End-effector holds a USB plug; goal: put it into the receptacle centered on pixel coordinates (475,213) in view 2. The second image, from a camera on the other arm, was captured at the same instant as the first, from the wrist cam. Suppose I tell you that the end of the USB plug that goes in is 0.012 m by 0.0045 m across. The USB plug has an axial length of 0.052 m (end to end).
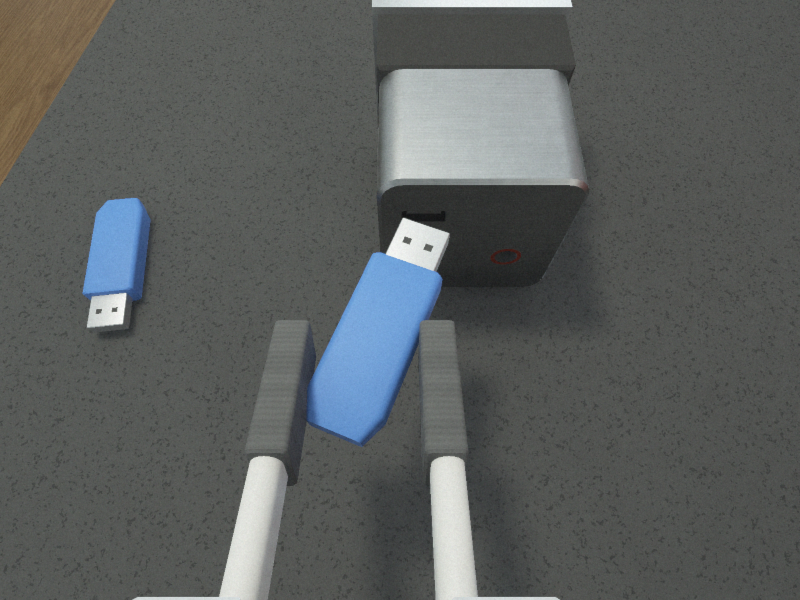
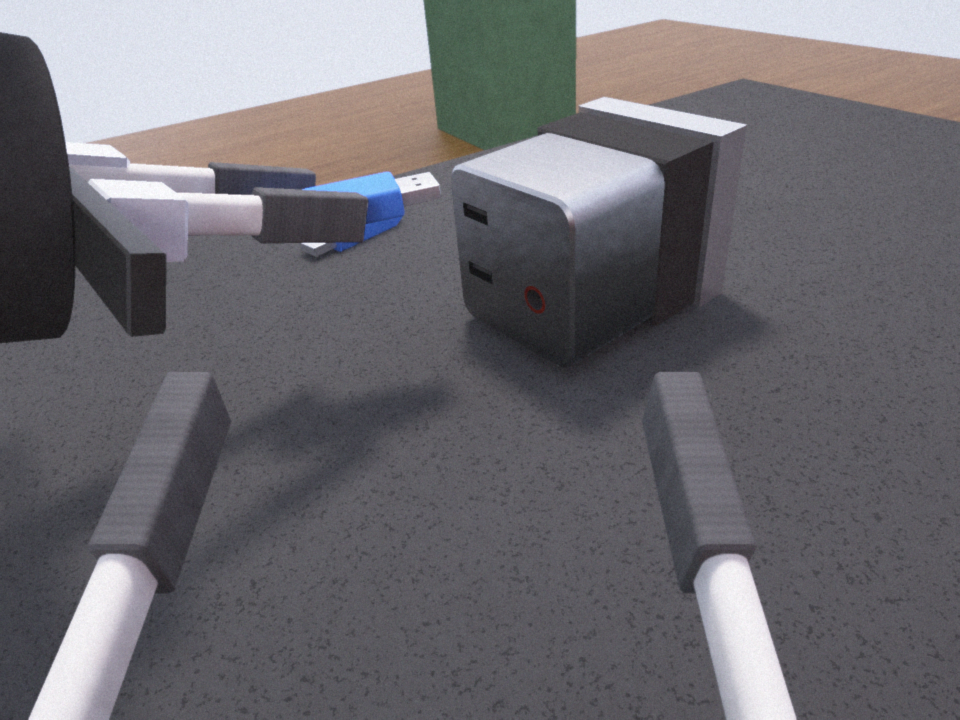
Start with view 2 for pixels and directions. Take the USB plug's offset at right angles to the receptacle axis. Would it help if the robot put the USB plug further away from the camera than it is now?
Yes
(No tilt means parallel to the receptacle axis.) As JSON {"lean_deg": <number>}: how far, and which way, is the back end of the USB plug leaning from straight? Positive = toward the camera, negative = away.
{"lean_deg": -20}
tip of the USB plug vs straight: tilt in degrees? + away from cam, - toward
-20°
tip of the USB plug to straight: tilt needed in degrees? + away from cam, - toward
+20°
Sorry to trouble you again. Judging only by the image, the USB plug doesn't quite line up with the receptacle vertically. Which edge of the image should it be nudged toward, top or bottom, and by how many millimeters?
Bottom, 12.7 mm
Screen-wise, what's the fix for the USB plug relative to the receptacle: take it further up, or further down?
Take it further down on the screen.
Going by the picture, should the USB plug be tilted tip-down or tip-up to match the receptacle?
tip-up
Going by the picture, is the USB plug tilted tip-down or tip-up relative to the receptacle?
tip-down
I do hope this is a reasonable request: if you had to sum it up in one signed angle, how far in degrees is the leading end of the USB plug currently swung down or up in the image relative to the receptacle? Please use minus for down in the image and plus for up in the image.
-9°
